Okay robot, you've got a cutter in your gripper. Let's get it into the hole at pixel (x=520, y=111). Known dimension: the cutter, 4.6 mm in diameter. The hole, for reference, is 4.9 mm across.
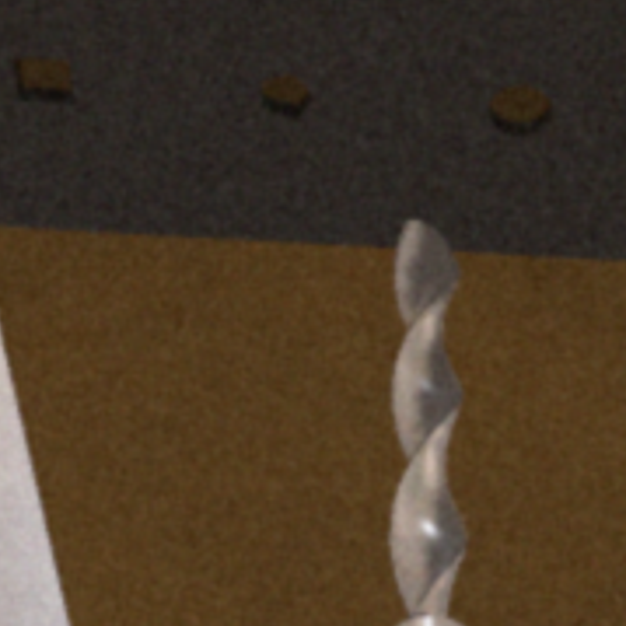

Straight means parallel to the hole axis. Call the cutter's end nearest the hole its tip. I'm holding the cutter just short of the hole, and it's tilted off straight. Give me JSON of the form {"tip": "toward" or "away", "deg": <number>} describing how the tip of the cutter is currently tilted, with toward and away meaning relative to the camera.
{"tip": "away", "deg": 3}
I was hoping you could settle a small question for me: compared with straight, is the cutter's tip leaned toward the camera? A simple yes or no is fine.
No
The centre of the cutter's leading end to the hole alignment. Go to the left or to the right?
Right
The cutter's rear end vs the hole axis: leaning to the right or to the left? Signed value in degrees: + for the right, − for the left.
1
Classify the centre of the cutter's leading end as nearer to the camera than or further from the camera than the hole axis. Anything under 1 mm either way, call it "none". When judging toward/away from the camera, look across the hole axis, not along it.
none
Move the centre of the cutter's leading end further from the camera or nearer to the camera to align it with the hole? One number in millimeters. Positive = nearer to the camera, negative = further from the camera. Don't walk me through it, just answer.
-0.5
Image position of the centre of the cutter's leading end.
x=427, y=240
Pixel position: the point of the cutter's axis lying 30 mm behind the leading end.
x=429, y=589
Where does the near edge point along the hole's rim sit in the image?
x=521, y=85
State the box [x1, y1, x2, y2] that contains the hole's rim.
[488, 85, 552, 136]
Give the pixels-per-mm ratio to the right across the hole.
13.2
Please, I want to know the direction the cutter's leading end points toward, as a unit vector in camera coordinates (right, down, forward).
[-0.05, -0.75, 0.66]
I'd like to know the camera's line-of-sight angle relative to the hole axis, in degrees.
40°
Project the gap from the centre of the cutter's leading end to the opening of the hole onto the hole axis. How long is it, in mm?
14.5 mm
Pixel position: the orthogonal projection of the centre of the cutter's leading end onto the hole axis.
x=523, y=246
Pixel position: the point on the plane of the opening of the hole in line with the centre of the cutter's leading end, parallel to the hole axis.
x=431, y=104
